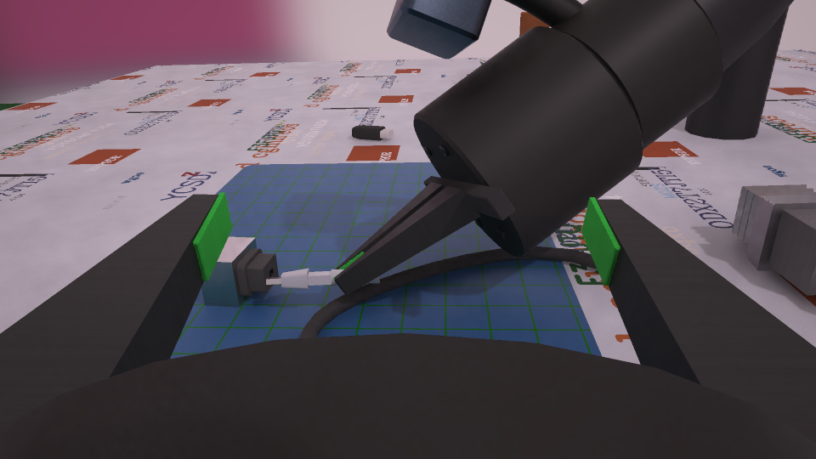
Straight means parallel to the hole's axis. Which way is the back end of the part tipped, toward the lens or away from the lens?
Away from the lens
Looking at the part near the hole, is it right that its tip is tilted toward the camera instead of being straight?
Yes
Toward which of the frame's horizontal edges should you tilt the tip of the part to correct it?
Toward the top edge
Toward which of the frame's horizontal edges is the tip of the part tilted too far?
Toward the bottom edge
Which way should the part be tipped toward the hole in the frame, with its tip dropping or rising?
rising
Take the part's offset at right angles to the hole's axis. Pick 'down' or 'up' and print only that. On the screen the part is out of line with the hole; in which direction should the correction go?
up
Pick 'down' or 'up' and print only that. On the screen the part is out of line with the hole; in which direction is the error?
down
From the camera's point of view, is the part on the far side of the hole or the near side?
The near side
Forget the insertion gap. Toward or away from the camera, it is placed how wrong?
Too much toward the camera
